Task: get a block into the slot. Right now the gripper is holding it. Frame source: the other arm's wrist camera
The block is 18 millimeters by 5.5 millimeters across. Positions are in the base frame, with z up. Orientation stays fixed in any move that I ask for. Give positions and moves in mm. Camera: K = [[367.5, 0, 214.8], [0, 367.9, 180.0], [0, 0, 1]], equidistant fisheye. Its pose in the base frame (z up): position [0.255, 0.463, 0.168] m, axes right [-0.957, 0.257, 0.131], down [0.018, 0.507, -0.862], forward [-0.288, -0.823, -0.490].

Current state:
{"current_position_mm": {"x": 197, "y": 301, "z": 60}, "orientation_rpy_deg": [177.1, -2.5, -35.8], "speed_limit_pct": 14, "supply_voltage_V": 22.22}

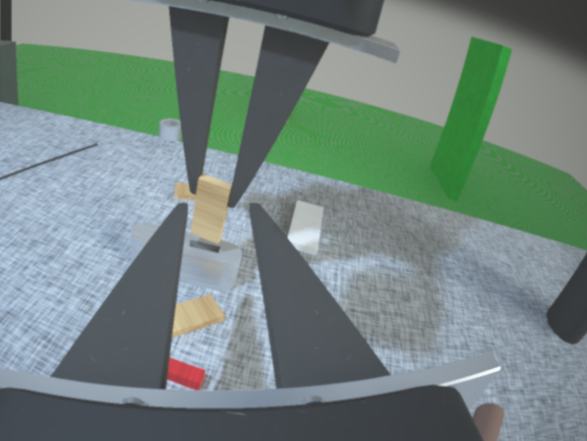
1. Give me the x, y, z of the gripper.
{"x": 197, "y": 301, "z": 60}
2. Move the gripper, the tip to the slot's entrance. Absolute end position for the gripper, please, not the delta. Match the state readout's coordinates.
{"x": 197, "y": 301, "z": 52}
